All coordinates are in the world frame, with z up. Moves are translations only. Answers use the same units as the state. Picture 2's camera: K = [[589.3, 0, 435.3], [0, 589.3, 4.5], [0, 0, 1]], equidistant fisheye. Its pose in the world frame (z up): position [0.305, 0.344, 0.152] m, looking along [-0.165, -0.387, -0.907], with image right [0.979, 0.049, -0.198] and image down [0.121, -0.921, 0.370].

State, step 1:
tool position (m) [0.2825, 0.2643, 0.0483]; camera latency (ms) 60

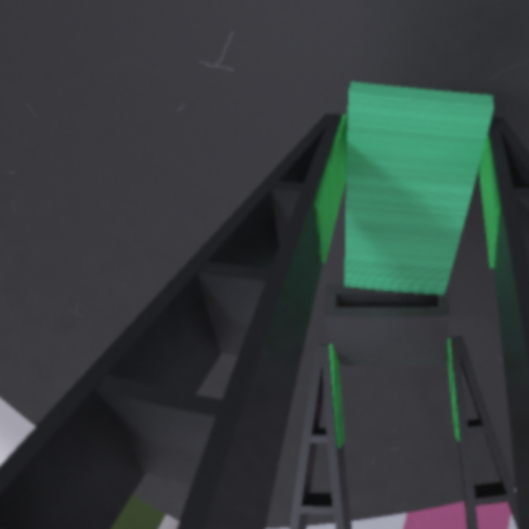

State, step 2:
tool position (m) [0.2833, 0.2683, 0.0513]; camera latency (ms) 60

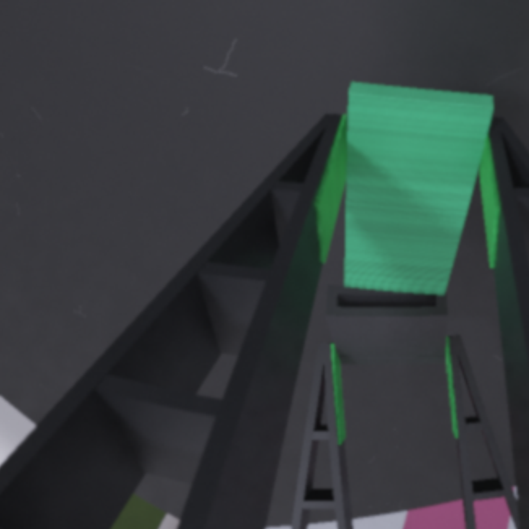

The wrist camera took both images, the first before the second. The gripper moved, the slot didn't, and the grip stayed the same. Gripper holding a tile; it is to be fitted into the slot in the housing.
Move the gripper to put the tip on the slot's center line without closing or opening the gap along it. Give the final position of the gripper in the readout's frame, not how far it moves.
[0.2811, 0.2679, 0.0535]
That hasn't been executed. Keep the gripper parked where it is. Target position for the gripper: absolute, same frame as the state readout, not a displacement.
[0.2833, 0.2683, 0.0513]
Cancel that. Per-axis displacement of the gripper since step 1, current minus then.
[0.0008, 0.0040, 0.0030]
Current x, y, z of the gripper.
[0.2833, 0.2683, 0.0513]
